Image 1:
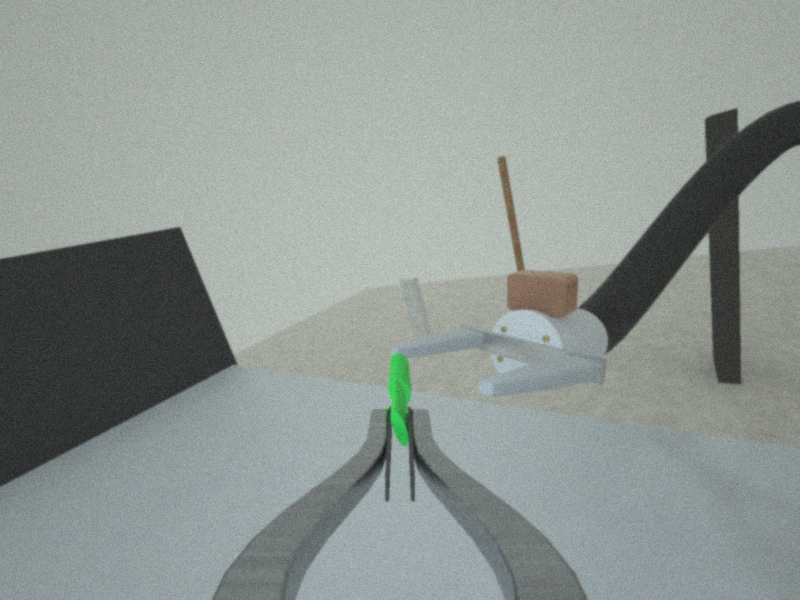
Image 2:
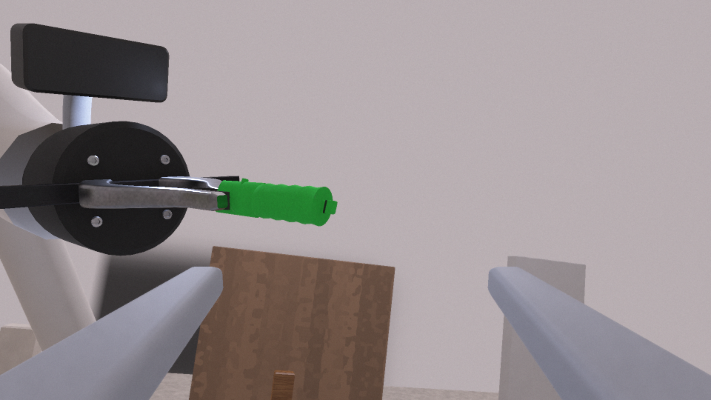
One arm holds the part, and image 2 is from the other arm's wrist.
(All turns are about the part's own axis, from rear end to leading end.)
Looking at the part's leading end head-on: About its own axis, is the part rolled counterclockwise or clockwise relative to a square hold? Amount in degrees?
clockwise, 18°

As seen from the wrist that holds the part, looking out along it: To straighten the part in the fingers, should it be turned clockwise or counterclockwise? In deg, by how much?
clockwise, 18°

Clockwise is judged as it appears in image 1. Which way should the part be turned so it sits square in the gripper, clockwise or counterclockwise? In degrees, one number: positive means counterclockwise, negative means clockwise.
-18

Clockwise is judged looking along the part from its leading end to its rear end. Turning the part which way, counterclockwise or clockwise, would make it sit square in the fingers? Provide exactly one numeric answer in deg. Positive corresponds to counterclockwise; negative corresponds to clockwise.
+18
